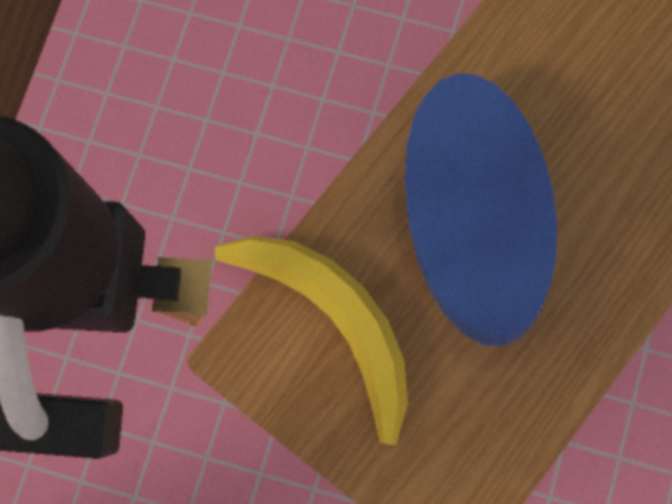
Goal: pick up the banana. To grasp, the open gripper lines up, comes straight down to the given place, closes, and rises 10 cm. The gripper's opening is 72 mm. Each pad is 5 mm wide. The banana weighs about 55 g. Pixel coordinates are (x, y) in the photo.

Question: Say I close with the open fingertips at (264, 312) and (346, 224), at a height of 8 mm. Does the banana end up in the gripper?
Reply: Yes.
